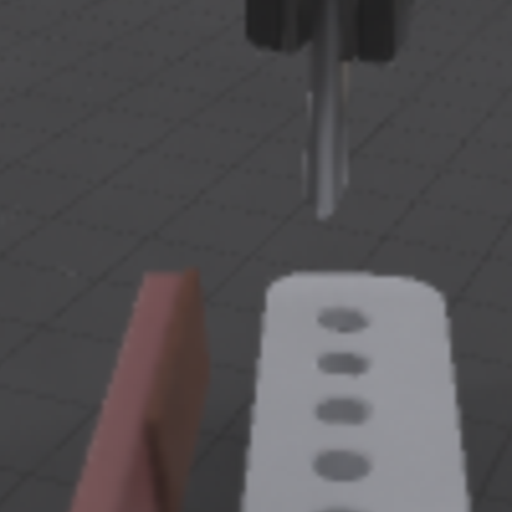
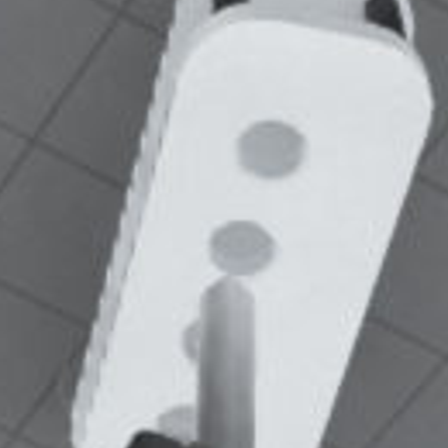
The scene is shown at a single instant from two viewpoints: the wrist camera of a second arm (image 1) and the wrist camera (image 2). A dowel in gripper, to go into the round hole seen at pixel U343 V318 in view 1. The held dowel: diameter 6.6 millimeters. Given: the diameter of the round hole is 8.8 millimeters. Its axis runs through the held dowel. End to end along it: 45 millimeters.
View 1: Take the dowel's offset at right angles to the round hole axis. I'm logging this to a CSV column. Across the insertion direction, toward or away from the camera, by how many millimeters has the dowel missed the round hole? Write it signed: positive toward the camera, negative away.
5
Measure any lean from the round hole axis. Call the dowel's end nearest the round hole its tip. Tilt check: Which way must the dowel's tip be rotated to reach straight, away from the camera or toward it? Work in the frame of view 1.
The tip must be rotated 6° toward the camera.
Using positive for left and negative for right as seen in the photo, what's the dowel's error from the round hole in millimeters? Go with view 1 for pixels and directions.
+5 mm
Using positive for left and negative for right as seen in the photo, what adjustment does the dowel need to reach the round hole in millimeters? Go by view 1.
-5 mm
